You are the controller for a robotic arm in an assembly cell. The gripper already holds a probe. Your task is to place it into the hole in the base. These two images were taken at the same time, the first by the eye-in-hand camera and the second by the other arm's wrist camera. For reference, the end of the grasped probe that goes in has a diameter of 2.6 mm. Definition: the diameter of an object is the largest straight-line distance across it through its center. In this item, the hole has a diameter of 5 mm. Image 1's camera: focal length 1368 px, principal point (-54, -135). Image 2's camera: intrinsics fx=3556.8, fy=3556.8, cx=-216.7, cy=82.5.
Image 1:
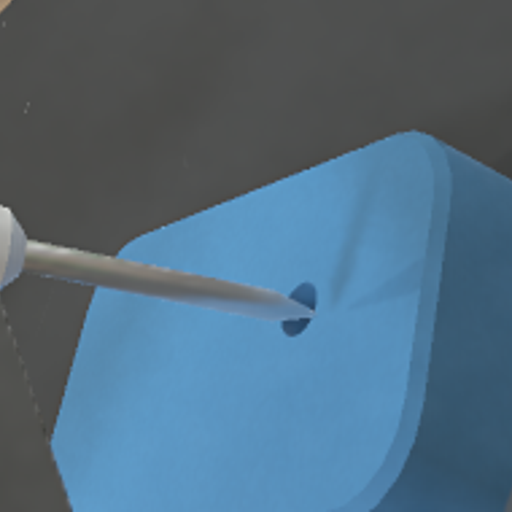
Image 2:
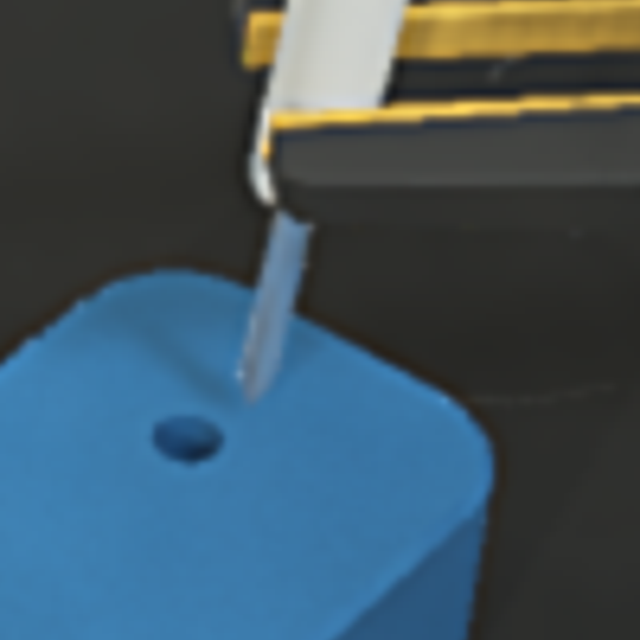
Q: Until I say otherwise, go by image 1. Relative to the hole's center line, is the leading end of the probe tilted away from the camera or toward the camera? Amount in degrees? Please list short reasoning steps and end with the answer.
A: If it were straight, the probe would be seen about 60° from end-on
It's seen about 65° from end-on
Its tail end leans 65 - 60 = 5° away from the camera, so its leading end points toward the camera
So: Toward, 5°

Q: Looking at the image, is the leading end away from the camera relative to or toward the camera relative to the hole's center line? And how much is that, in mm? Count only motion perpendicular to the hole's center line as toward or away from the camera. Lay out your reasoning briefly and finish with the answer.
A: Image 1: leading end at (315, 314), hole at (299, 309)
Image 2: leading end at (249, 404), hole at (187, 438)
Let g be the gap along the axis, d the offset away from image 1's camera, and s the offset downward in image 1
s ≈ -0.2 mm
In image 1 it looks -1.4 mm out along the axis: 0.87 g + 0.5 d = -1.4
In image 2 it looks 4.1 mm across the axis (right is positive): -0.85 d + 0.53 s = 4.1
Solving: g = 1.2 mm, d = -4.9 mm
So: Toward, 4.9 mm

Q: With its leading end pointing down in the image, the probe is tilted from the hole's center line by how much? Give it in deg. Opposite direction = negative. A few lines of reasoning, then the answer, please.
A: Leading end at (315, 314)
20 mm back along its center line: (87, 268)
If it were straight, that would be at (114, 210)
The difference has a component of 64.2 px down in the image
At about 12.45 px/mm, that's 64.2 / 12.45 = 5.2 mm
Its tail end leans asin(5.2 / 20) = 15° that way, so its leading end points up in the image
So: -15
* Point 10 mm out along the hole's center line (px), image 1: (203, 259)
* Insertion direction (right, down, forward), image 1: [0.86, 0.48, 0.16]
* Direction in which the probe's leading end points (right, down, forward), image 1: [0.97, 0.23, 0.12]
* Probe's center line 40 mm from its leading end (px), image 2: (334, 54)
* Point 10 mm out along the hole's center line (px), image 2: (197, 330)
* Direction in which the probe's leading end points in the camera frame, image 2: [-0.03, 0.61, 0.79]
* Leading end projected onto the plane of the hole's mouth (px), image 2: (247, 418)
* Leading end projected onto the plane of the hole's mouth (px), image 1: (328, 320)

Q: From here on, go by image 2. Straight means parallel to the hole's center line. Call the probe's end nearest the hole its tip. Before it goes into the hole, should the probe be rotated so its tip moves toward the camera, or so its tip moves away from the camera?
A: It should be rotated so its tip moves toward the camera.

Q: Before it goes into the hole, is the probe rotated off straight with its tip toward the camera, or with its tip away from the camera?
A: It's rotated with its tip away from the camera.
